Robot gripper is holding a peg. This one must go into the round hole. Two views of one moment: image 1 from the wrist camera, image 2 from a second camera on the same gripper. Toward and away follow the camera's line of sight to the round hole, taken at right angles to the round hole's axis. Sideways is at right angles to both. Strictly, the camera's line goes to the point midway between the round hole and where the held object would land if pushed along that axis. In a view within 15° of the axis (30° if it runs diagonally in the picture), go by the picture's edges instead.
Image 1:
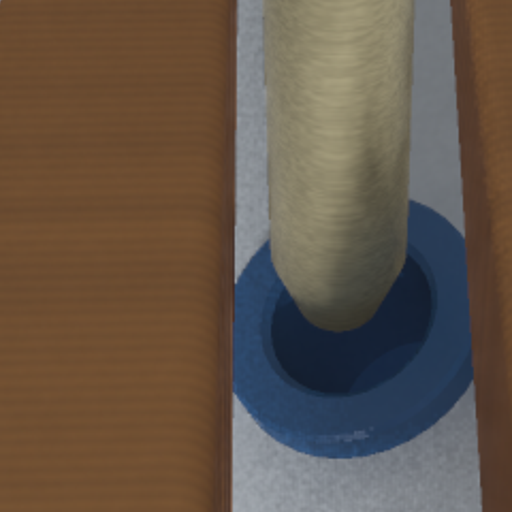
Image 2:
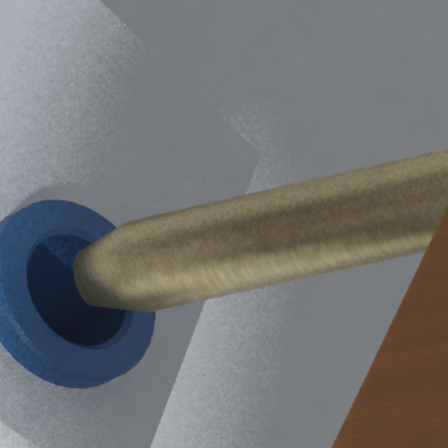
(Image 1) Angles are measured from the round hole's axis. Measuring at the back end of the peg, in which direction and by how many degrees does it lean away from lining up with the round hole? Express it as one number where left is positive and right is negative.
-20°
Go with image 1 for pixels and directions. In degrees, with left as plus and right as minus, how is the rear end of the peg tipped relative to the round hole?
-20°
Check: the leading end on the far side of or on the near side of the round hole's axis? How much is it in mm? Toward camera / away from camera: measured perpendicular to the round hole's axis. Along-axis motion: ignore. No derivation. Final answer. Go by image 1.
Far side, 0.7 mm
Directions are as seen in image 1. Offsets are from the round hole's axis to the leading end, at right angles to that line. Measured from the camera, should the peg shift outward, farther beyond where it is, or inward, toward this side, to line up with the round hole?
Inward
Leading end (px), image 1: (338, 297)
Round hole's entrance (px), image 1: (348, 311)
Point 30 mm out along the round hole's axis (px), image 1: (203, 95)
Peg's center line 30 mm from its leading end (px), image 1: (338, 22)
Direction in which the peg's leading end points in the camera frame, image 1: [-0.02, 0.74, 0.68]
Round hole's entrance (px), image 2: (82, 287)
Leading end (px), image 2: (89, 277)
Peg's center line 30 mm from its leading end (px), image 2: (351, 219)
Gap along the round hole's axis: 1.2 mm
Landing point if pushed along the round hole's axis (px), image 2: (81, 281)
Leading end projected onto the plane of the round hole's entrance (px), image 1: (343, 305)
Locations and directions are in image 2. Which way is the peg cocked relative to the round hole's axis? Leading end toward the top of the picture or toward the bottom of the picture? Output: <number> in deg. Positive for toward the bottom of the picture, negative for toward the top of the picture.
-13
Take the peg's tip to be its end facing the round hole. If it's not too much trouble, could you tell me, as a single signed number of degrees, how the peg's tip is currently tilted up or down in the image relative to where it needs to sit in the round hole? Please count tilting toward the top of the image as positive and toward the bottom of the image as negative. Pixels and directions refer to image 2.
+13°
